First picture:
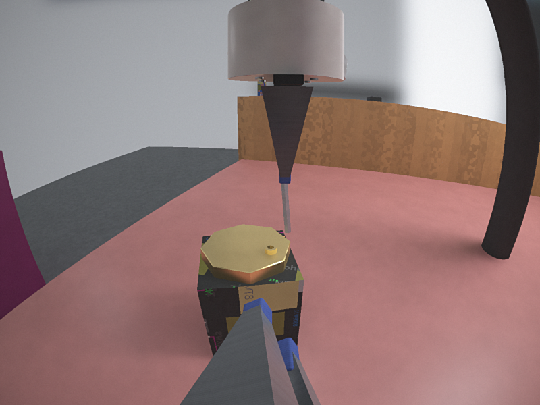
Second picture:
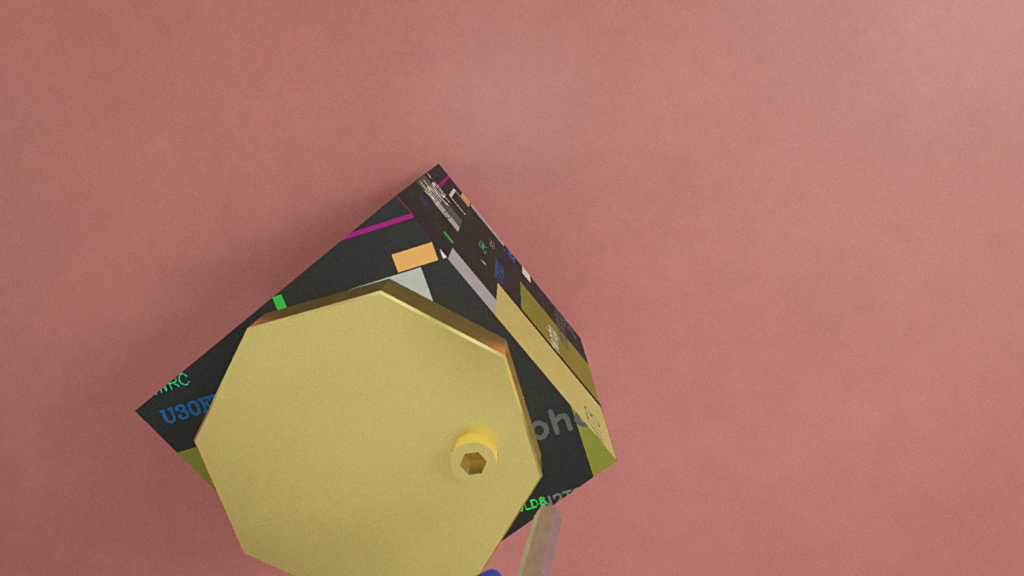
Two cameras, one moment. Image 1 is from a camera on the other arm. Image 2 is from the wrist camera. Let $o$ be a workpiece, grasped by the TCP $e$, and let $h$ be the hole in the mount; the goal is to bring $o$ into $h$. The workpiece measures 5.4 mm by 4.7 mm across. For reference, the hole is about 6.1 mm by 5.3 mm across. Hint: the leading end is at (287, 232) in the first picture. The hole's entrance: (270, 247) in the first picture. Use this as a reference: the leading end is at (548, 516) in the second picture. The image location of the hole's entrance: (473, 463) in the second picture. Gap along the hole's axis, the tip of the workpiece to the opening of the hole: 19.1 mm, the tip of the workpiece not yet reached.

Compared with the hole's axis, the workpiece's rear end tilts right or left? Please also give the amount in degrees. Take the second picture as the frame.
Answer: Left, 10 degrees
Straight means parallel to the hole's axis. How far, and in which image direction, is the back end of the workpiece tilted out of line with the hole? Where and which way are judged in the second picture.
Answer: 10° to the left
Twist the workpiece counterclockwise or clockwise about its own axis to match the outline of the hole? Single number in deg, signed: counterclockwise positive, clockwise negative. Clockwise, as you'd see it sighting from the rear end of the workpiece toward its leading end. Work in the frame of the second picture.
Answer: 10
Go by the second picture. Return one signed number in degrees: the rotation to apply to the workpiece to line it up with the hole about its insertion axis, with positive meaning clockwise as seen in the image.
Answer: -10
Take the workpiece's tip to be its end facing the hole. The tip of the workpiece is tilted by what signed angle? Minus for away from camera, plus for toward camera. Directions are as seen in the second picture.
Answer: -7°
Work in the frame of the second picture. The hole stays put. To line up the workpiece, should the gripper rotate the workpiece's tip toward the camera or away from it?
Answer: Rotate the tip 7° toward the camera.
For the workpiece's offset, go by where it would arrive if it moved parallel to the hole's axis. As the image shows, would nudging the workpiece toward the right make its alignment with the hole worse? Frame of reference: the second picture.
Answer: Yes
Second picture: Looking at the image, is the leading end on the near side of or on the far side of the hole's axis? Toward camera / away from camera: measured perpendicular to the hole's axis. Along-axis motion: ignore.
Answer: Far side
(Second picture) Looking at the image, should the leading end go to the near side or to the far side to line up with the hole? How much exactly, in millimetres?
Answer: Near side, 1 mm
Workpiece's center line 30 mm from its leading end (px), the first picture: (285, 193)
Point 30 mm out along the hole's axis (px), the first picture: (270, 214)
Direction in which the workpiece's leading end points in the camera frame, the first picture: [0.09, 0.98, 0.20]
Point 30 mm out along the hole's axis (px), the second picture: (464, 546)
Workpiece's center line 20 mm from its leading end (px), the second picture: (534, 570)
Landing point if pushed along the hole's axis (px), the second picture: (544, 467)
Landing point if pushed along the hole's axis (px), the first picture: (287, 252)
